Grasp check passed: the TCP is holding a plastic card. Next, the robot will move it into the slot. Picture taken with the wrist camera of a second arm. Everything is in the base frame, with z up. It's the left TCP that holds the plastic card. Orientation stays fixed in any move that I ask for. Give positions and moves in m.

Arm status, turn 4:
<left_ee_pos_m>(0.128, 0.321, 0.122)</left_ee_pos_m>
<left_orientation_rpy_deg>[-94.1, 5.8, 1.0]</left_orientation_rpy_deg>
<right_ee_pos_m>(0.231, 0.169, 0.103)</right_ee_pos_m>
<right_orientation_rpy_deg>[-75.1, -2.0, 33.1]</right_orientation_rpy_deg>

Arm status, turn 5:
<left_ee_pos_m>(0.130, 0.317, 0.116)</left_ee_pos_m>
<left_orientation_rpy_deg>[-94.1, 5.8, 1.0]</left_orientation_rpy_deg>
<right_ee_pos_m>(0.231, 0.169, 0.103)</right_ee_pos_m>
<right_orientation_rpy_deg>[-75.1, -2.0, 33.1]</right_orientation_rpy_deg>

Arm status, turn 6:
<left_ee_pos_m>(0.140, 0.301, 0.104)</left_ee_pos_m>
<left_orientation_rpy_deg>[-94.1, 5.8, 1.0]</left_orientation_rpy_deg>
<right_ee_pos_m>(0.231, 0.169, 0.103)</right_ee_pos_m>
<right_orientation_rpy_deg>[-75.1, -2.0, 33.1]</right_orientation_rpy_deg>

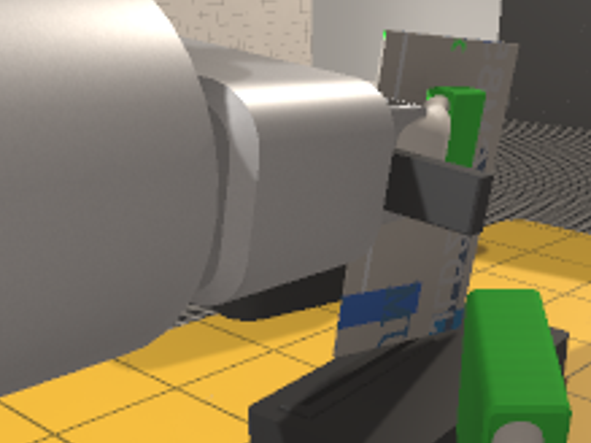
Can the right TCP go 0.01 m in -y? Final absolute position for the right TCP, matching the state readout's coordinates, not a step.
(0.231, 0.159, 0.103)

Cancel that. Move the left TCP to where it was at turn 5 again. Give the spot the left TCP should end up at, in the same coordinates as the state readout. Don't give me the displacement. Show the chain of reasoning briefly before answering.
Now at (0.140, 0.301, 0.104)
Move by (-0.010, 0.016, 0.012)
x: 0.140 - 0.010 = 0.130
y: 0.301 + 0.016 = 0.317
z: 0.104 + 0.012 = 0.116
Answer: (0.130, 0.317, 0.116)
